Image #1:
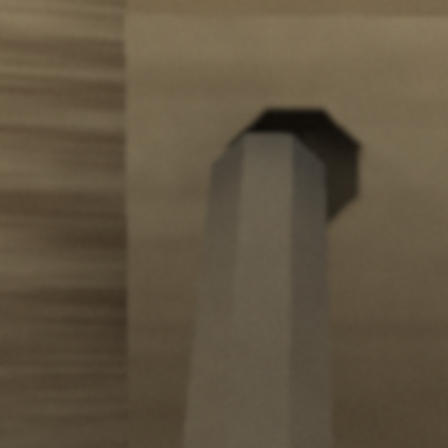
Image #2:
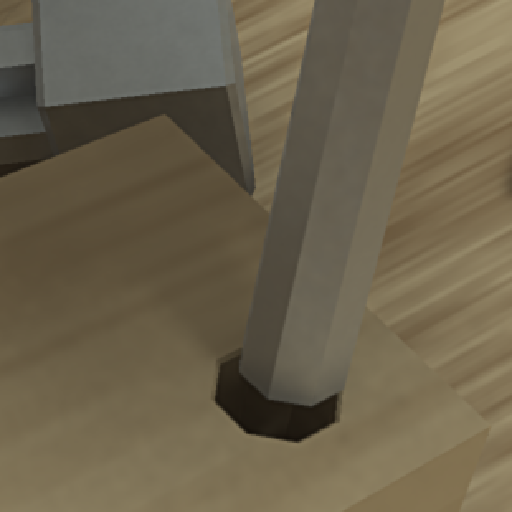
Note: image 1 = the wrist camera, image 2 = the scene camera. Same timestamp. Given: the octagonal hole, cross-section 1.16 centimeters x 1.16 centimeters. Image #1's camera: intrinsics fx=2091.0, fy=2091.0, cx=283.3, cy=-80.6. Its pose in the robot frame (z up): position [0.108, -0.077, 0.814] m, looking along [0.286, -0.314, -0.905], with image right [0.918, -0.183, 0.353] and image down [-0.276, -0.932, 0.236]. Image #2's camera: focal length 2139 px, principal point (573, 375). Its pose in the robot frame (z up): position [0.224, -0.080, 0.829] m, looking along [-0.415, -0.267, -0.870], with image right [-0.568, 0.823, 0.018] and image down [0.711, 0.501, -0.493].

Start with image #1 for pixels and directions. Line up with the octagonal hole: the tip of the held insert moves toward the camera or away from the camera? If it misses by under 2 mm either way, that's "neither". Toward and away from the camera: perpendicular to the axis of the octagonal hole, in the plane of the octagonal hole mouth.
neither
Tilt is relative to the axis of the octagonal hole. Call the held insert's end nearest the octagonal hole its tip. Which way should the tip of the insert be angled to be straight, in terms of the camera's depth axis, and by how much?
Away from the camera, 2°
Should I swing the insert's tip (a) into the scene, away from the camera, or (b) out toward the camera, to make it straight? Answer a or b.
a
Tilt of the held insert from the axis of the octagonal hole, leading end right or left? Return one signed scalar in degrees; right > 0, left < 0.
+1
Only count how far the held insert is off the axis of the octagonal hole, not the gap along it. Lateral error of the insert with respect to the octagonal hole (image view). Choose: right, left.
Left
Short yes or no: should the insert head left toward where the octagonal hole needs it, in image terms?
No
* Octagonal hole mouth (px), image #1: (294, 171)
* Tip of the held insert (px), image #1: (267, 186)
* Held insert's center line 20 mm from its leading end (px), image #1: (264, 288)
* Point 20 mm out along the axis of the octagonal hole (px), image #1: (298, 262)
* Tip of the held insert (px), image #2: (293, 365)
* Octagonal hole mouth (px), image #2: (278, 390)
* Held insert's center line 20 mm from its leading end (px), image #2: (330, 209)
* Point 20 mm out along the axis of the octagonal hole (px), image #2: (316, 241)
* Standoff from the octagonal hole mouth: 1.4 mm
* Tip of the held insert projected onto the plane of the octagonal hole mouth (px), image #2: (290, 375)
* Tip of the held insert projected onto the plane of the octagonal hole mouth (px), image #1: (267, 180)
